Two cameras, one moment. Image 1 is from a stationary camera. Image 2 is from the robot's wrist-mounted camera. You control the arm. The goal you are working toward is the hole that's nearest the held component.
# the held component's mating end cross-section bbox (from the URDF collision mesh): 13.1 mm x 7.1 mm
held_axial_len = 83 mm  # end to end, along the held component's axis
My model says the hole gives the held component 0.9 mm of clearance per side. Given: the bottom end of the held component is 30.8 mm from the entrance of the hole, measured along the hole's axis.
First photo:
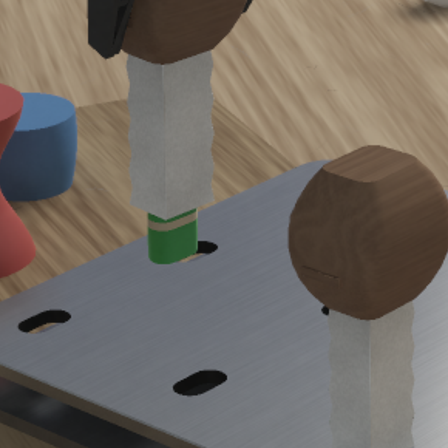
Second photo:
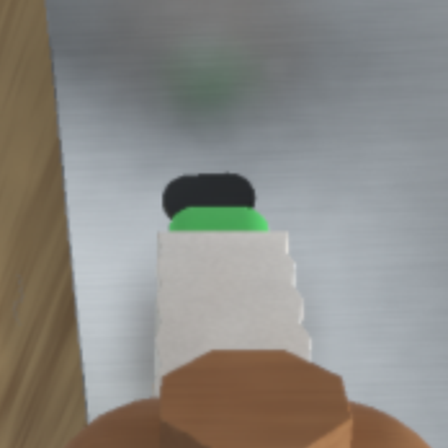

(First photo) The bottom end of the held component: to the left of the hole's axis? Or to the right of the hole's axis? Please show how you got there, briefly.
Tip at (173, 254), hole at (200, 382)
Gap along the axis ≈ 30.8 mm
Pushed straight in, it lands at (179, 372)
Its miss has a component of 20.5 px left
Scale that way ≈ 4.22 px/mm
Offset = 20.5 / 4.22 = 4.9 mm
Answer: Left

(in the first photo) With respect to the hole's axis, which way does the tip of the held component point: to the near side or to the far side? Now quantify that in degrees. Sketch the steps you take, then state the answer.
If it were straight, the held component would be seen about 66° from end-on
It's seen about 64° from end-on
Its back end leans 66 - 64 = 2° to the near side, so its tip points to the far side
Answer: Far side, 2°

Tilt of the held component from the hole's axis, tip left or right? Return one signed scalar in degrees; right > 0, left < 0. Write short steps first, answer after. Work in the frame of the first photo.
Tip at (173, 254)
50 mm back along its center line: (169, 51)
If it were straight, that would be at (162, 49)
The difference has a component of 6.8 px right
At about 4.51 px/mm, that's 6.8 / 4.51 = 1.5 mm
Its back end leans asin(1.5 / 50) = 2° that way, so its tip points left
Answer: -2

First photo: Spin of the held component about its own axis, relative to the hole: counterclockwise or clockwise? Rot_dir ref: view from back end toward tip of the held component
Clockwise

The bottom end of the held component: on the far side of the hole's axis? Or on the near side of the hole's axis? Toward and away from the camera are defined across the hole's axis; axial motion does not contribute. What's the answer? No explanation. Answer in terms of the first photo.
Far side
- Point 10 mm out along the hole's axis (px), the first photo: (198, 344)
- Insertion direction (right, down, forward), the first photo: [0.00, 0.87, 0.48]
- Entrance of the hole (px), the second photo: (208, 200)
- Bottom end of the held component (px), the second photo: (218, 230)
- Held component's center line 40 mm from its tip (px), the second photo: (232, 400)
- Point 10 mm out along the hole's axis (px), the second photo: (210, 224)
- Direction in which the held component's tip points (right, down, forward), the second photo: [0.00, -0.48, 0.88]
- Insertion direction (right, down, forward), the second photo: [0.01, -0.44, 0.90]
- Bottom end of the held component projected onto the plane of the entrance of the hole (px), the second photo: (212, 153)
